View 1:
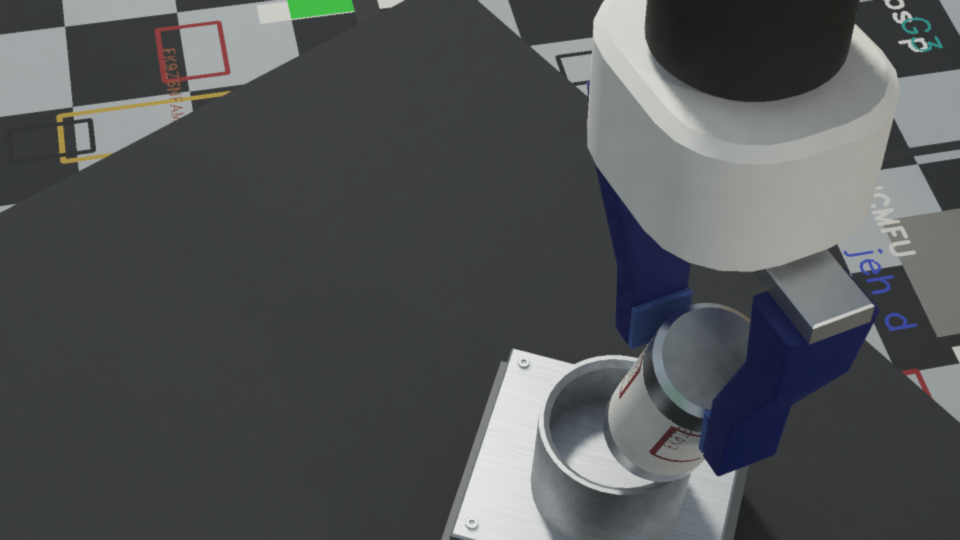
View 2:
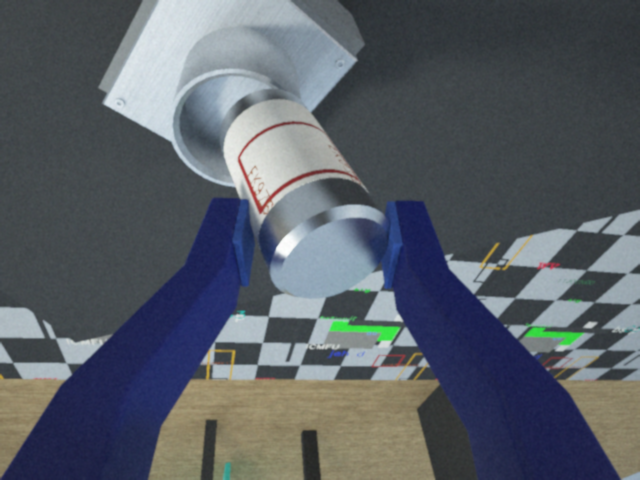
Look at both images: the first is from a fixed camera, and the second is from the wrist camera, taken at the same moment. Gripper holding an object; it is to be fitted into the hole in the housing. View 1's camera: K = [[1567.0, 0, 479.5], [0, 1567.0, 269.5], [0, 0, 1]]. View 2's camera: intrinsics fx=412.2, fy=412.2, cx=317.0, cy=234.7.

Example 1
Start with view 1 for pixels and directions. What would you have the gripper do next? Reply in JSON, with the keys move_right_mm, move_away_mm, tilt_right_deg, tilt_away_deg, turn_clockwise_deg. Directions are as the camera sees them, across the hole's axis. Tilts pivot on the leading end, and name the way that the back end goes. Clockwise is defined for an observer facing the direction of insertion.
{"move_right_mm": -10.7, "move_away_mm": 4.4, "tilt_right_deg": -9, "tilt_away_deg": 12, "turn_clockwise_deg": 0}
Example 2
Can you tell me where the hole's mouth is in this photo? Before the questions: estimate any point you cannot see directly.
(619, 422)
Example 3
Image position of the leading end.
(655, 430)
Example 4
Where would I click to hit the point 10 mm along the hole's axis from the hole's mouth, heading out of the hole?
(623, 405)
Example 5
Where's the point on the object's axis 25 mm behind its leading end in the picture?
(677, 404)
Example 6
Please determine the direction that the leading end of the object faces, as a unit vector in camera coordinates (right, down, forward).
[-0.15, 0.39, 0.91]
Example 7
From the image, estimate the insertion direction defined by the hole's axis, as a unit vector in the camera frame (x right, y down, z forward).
[-0.04, 0.60, 0.80]
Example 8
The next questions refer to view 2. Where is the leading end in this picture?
(265, 131)
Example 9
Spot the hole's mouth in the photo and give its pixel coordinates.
(238, 134)
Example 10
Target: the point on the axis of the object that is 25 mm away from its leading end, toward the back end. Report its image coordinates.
(287, 172)
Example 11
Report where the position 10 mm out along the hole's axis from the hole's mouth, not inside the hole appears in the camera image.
(237, 150)
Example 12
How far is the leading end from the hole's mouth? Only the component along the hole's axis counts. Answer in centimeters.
0.75 cm
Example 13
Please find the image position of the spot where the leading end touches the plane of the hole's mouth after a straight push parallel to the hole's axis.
(265, 119)
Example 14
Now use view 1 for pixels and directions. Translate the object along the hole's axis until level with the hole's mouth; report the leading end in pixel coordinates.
(651, 443)
